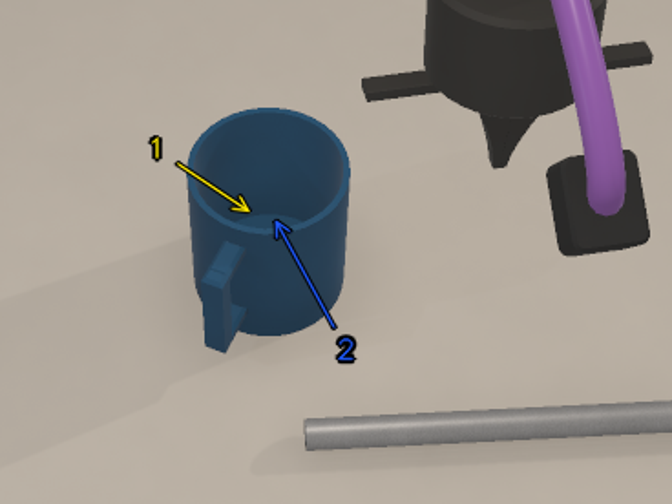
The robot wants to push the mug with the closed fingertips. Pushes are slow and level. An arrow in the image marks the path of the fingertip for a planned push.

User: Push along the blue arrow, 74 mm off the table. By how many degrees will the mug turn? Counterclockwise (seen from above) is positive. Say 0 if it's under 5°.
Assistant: 0

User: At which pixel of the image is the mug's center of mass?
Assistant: [264, 239]

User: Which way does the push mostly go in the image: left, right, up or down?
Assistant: up

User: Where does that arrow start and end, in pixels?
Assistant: From [334, 327] to [276, 221]
